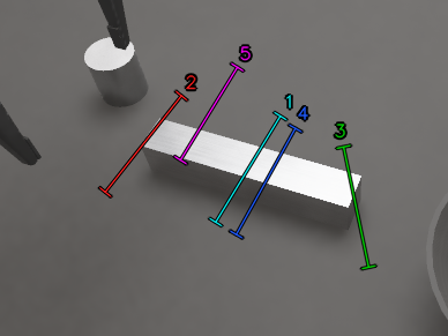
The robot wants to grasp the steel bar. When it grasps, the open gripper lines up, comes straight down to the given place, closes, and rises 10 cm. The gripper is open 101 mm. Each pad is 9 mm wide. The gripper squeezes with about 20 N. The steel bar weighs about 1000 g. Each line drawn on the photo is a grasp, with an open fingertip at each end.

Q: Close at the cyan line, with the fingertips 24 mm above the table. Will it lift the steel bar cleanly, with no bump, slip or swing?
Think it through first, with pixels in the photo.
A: Open fingertips: (215, 222) and (280, 116)
Way in: clear.
The fingers overlap it by 6 mm from their tips.
Width at the pads: 27 mm
Once gripped, the pads press on it head-on.
Weight: about 1000 g
Center of mass: (251, 173), 1 mm horizontally from the middle of where it's gripped
The pads can hold that.
Answer: Yes
